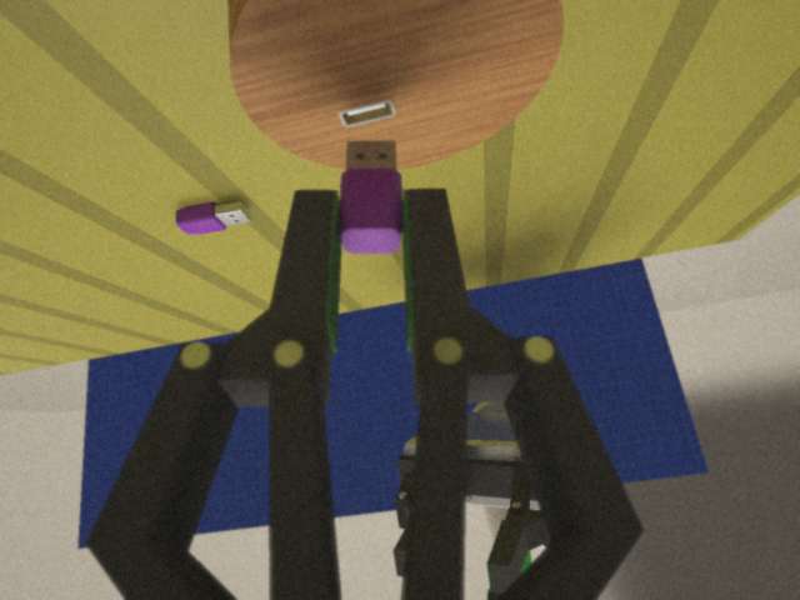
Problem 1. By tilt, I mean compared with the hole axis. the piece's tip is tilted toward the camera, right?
no

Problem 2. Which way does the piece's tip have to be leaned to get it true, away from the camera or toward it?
Toward

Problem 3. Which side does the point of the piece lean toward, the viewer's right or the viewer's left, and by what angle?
The viewer's right, 6°

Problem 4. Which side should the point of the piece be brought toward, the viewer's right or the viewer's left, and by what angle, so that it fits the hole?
The viewer's left, 6°

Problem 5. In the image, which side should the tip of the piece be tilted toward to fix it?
Left

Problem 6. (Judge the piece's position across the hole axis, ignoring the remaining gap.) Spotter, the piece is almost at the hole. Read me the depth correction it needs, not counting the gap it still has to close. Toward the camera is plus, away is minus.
-1 mm

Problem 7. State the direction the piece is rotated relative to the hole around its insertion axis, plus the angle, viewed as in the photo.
clockwise, 12°
